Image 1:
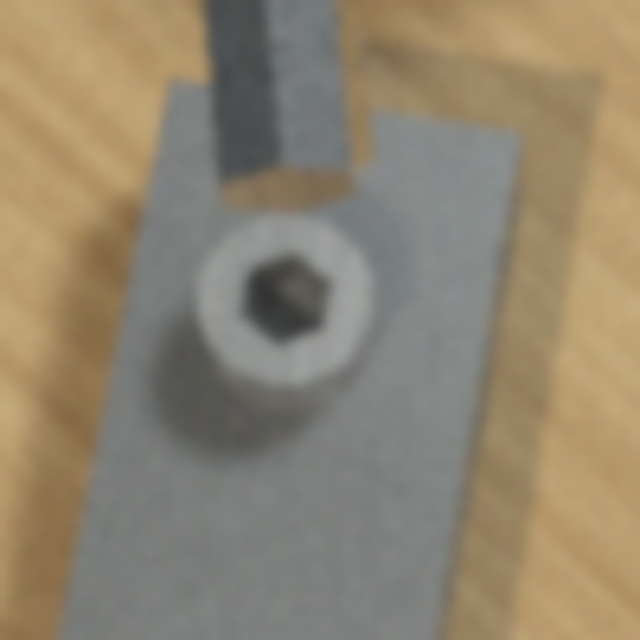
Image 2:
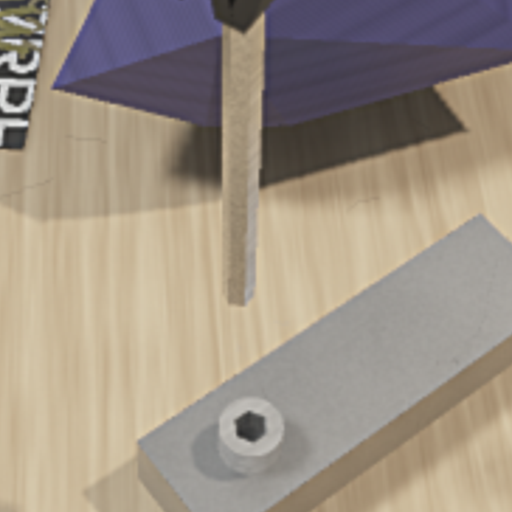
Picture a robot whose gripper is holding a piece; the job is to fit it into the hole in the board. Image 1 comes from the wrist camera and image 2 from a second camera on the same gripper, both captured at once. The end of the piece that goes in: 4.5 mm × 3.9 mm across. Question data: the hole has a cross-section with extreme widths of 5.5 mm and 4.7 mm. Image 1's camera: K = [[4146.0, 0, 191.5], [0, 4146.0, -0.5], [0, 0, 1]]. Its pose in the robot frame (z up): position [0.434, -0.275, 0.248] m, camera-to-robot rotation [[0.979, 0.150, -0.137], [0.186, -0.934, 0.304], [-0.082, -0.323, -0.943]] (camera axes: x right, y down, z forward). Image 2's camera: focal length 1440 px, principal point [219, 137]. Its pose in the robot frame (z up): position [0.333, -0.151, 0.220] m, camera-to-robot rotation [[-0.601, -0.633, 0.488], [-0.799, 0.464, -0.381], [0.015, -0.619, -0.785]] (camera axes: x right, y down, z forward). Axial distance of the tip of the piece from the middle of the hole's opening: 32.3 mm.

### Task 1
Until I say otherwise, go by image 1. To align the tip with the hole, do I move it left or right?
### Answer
Left
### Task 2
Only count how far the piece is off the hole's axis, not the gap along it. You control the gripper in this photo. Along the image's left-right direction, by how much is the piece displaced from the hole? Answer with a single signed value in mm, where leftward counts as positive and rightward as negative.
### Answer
-4.3 mm
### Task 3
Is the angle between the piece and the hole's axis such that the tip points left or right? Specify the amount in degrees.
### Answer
0°
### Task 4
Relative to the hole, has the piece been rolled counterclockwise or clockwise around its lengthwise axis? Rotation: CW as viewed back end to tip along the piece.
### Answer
Counterclockwise
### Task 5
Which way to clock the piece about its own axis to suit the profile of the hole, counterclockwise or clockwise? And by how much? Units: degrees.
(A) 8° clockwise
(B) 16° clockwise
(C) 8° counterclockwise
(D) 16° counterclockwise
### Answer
B
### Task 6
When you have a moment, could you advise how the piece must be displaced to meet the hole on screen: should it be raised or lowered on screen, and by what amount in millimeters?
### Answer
Raised, 0.7 mm
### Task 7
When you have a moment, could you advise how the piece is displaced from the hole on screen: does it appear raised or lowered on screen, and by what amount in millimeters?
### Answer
Lowered, 0.7 mm
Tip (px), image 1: [333, 143]
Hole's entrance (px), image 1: [285, 298]
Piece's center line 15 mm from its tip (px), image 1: [316, 41]
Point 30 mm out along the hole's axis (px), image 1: [248, 145]
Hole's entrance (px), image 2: [251, 426]
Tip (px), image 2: [238, 294]
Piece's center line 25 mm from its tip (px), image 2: [240, 188]
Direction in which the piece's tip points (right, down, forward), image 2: [0.00, 0.61, 0.80]
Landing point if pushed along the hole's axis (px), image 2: [233, 406]
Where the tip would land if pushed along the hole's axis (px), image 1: [361, 308]
